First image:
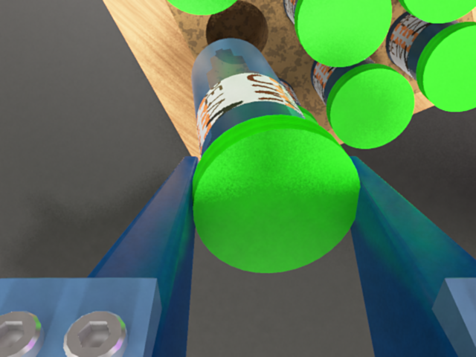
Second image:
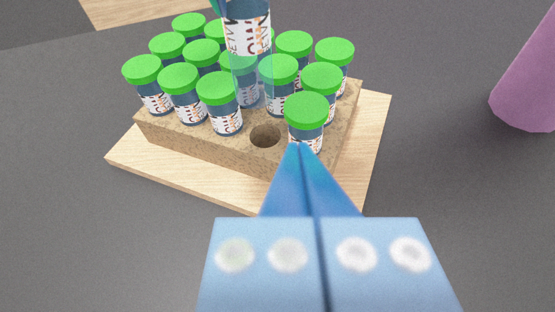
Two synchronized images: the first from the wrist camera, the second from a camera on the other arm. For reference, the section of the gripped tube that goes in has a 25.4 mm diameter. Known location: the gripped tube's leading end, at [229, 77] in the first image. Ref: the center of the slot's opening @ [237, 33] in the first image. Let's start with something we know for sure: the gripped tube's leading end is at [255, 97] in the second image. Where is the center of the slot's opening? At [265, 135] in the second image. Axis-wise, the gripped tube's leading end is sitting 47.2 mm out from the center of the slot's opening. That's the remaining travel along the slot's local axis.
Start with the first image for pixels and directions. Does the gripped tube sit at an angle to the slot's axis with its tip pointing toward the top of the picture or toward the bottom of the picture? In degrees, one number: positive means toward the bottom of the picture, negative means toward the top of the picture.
1
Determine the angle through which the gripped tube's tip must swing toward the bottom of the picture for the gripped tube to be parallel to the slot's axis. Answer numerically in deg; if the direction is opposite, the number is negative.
-1
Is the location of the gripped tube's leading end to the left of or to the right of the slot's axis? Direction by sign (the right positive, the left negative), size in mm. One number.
-6
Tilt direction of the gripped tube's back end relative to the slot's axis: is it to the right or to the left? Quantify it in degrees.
3° right
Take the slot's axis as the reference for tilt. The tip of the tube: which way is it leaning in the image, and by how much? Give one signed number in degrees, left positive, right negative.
3°
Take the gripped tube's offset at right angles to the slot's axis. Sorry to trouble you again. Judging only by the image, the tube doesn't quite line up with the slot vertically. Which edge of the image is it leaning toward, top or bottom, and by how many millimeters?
Bottom, 3 mm
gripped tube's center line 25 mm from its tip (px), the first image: [239, 103]
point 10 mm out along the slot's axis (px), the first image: [239, 39]
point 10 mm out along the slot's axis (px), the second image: [264, 127]
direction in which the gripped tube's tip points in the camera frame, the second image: [0.03, 0.63, 0.78]
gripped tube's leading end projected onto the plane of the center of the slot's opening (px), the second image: [262, 141]
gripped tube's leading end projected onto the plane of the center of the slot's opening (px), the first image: [223, 40]
